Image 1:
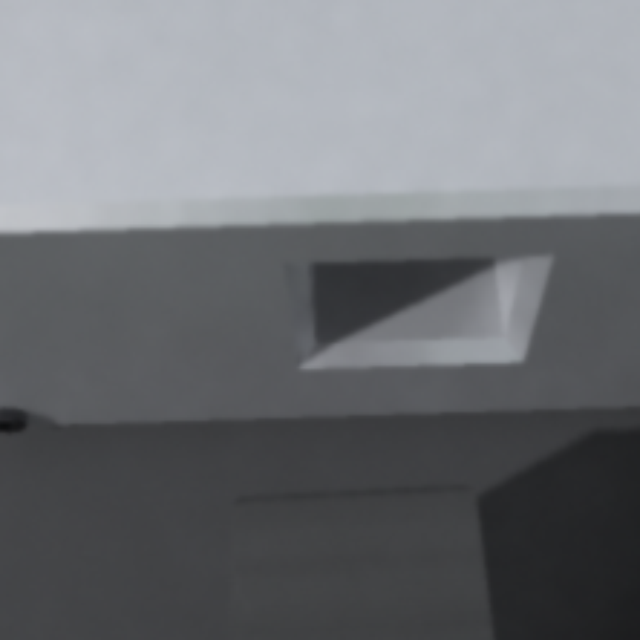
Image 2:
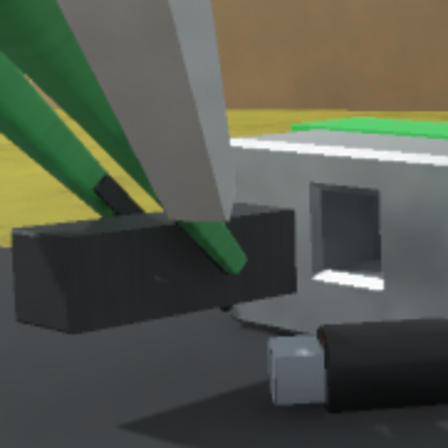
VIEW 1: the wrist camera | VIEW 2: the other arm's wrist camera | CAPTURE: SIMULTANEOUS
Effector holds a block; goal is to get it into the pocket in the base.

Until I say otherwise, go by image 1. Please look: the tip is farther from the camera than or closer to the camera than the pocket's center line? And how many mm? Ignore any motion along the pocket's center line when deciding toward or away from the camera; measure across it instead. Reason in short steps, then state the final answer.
Image 1: tip at (355, 524), pocket at (414, 317)
Image 2: tip at (269, 246), pocket at (345, 235)
Let g be the gap along the axis, d the offset away from image 1's camera, and s the offset to the right in image 1
s ≈ -6.5 mm
In image 1 it looks 17.1 mm out along the axis: 0.91 g + 0.41 d + 0.01 s = 17.1
In image 2 it looks -0.6 mm across the axis (down is positive): 0.98 d + 0.2 s = -0.6
Solving: g = 18.5 mm, d = 0.7 mm
Final answer: farther, 0.7 mm
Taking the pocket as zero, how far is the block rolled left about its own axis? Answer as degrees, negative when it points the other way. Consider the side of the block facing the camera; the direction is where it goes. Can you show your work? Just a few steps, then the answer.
Across its tip, its midline runs from (251, 530) to (458, 519)
Matched to the pocket, that would run from (251, 529) to (458, 519)
So it's rolled about 0°
Final answer: 0
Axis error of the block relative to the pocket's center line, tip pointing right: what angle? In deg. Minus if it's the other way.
-1
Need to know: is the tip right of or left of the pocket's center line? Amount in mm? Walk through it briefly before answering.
Tip at (355, 524), pocket at (414, 317)
Gap along the axis ≈ 18.5 mm
Pushed straight in, it lands at (349, 323)
Its miss has a component of 65.5 px left
Scale that way ≈ 10.09 px/mm
Offset = 65.5 / 10.09 = 6.5 mm
Final answer: left, 6.5 mm
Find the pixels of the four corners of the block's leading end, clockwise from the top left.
(242, 495), (464, 484), (452, 549), (260, 559)
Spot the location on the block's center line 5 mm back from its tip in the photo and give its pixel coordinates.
(357, 588)
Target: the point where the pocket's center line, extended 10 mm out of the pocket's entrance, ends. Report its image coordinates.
(421, 420)
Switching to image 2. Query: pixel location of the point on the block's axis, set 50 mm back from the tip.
(88, 273)
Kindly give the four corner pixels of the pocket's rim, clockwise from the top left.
(314, 190), (373, 197), (376, 281), (317, 271)
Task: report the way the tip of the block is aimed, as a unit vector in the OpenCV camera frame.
[0.61, -0.14, 0.78]
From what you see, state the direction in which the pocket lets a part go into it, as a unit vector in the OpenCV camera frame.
[0.62, -0.17, 0.76]
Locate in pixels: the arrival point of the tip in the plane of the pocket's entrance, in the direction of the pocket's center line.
(326, 236)
